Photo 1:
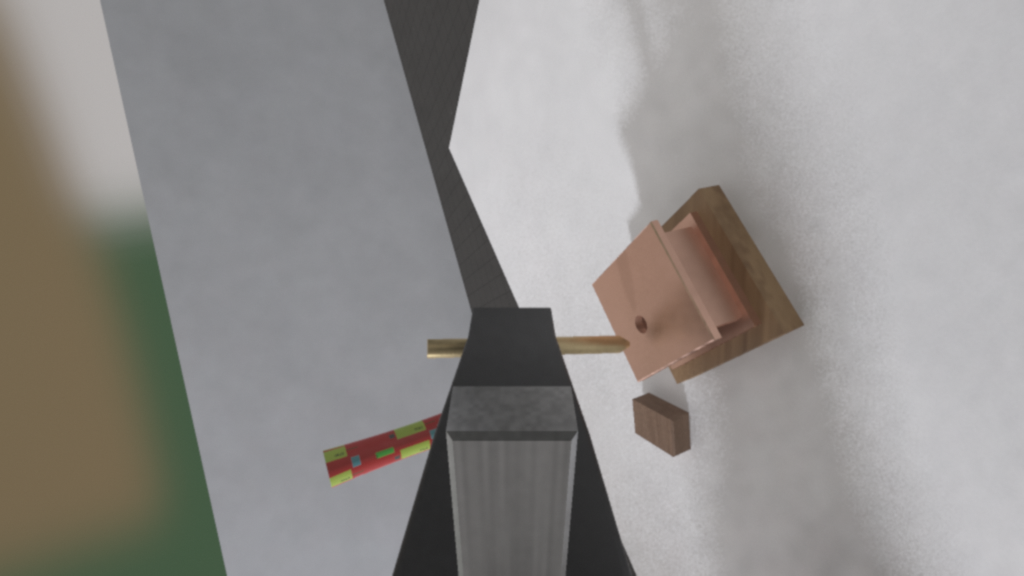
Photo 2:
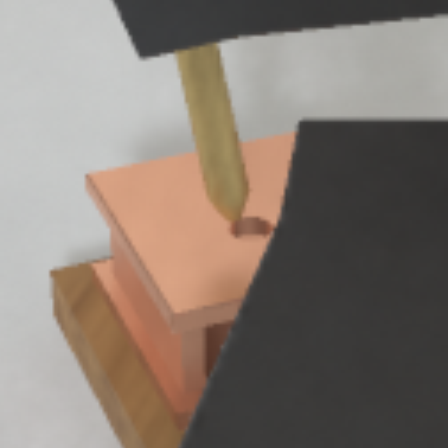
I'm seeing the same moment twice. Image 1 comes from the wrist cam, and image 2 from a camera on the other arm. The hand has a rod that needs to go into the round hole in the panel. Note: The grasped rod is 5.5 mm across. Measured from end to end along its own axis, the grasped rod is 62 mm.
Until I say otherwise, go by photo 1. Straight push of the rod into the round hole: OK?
No. Swing the rod's rear end 15° toward the bottom of the picture and 8° nearer to the camera, pivoting on its leading end. Shift the rod 4.6 mm toward the top of the picture and 2.9 mm nearer to the camera. Then guide it straight in.
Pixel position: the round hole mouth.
(641, 324)
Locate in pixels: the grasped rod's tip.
(628, 344)
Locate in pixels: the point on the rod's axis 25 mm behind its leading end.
(551, 345)
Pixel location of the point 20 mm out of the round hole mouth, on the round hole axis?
(587, 341)
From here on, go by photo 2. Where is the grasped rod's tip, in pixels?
(234, 219)
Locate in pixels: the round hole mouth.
(251, 228)
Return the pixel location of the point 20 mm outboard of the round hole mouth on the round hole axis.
(248, 93)
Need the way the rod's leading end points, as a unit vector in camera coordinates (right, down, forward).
[0.17, 0.94, 0.29]
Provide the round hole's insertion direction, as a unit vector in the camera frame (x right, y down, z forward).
[-0.04, 0.86, 0.50]
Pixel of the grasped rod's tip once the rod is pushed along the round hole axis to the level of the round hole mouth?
(234, 249)
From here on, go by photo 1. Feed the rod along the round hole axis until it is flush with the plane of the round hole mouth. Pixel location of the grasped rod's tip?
(640, 340)
